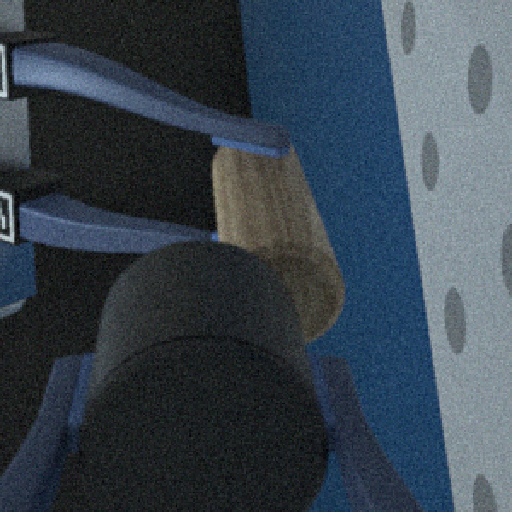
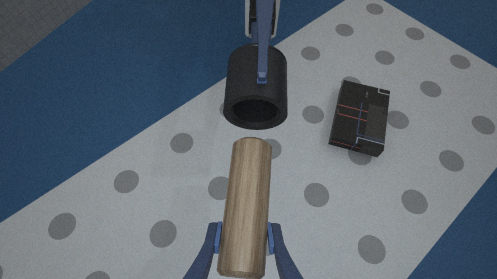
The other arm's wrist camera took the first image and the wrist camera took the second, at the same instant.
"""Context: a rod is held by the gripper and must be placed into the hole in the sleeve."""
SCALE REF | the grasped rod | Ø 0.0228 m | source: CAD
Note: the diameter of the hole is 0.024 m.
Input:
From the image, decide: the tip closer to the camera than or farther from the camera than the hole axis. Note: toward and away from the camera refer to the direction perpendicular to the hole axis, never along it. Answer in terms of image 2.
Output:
farther

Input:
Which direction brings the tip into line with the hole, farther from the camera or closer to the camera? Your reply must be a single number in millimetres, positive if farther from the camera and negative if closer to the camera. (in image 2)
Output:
-16.4

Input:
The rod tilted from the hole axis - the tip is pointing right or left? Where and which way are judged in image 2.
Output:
right

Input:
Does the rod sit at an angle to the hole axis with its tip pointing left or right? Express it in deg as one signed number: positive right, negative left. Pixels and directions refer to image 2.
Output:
2
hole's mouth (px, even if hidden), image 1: (199,331)
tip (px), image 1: (286,301)
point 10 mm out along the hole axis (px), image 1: (198,304)
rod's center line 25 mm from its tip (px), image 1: (272,242)
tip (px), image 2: (252,144)
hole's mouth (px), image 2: (255,114)
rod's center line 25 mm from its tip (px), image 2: (248,186)
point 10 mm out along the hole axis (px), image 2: (254,130)
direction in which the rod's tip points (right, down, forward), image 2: [0.09, -0.88, 0.46]
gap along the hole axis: 10.4 mm
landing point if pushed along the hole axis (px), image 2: (253,129)
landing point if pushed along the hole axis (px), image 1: (292,328)

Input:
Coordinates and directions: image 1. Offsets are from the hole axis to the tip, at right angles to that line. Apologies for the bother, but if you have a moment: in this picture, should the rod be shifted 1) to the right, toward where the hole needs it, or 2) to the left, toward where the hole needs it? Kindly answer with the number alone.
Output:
2

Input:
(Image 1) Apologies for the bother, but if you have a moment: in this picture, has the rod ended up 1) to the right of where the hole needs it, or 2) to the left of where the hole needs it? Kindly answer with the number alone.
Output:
1
